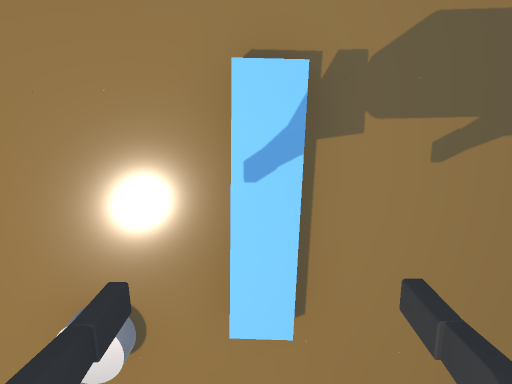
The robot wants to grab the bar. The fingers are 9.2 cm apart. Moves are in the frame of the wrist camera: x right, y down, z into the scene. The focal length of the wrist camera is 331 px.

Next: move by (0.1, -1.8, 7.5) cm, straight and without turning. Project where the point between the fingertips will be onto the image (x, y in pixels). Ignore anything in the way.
(262, 222)

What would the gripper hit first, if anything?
Nothing

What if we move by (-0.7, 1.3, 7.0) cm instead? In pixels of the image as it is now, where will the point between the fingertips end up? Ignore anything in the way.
(249, 280)

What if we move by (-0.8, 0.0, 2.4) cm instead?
(242, 277)

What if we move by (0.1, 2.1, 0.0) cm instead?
(268, 357)

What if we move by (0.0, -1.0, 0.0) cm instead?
(264, 267)

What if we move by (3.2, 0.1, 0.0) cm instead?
(358, 297)

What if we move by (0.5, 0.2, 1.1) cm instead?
(276, 292)

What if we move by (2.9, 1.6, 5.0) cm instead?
(320, 297)

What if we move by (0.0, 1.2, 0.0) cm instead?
(264, 330)
